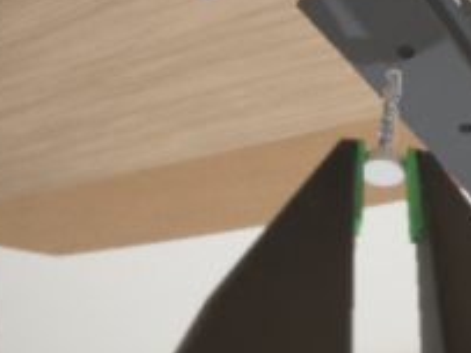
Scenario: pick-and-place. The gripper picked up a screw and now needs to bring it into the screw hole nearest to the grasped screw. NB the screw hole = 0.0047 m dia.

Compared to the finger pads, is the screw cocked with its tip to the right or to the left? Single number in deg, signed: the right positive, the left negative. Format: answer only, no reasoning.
3
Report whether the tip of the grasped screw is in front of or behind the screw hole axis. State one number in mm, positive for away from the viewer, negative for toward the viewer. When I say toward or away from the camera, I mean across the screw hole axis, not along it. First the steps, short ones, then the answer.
Tip at [394, 74], screw hole at [405, 52]
Gap along the axis ≈ 5.8 mm
Pushed straight in, it lands at [396, 59]
Its miss has a component of 8.0 px away from the viewer
Scale that way ≈ 2.9 px/mm
Offset = 8.0 / 2.9 = 2.8 mm
Answer: 2.8
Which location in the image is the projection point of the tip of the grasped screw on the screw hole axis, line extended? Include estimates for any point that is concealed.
[404, 67]
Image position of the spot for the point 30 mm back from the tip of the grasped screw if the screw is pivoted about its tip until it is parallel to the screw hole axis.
[382, 169]
